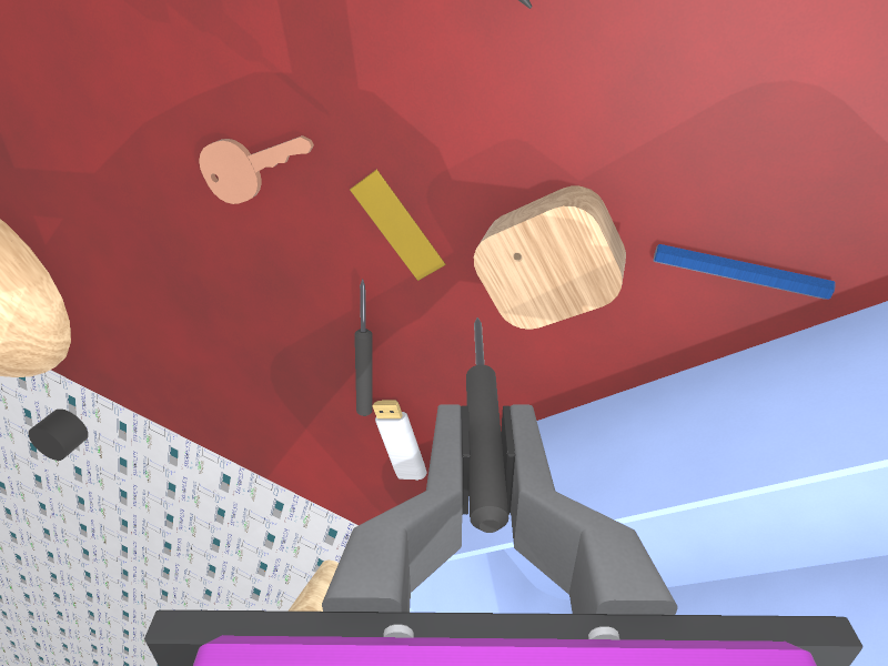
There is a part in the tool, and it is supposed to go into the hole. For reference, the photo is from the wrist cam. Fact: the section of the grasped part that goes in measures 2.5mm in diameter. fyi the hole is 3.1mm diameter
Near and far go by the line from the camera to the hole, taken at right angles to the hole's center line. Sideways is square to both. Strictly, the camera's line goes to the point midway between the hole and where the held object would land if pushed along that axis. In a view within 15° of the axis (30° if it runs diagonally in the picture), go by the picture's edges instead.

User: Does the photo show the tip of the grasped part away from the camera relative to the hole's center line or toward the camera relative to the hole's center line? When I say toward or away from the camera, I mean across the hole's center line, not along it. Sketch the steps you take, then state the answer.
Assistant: Tip at (477,317), hole at (516,257)
Gap along the axis ≈ 40.3 mm
Pushed straight in, it lands at (505,264)
Its miss has a component of 11.7 px away from the camera
Scale that way ≈ 2.35 px/mm
Offset = 11.7 / 2.35 = 5.0 mm
Answer: Away
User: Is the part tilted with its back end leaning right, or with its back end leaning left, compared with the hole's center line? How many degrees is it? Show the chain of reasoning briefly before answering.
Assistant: Tip at (477,317)
50 mm back along its center line: (483,423)
If it were straight, that would be at (427,413)
The difference has a component of 54.1 px right
At about 3.84 px/mm, that's 54.1 / 3.84 = 14.1 mm
Its back end leans asin(14.1 / 50) = 16° that way, so its tip points left
Answer: Right, 16°
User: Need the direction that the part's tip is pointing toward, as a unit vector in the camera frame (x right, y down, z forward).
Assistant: [0.01, -0.57, 0.82]
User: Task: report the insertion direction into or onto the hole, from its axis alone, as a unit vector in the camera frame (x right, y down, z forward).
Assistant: [0.30, -0.52, 0.80]
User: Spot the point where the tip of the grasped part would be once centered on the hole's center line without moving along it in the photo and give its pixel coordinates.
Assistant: (490,310)
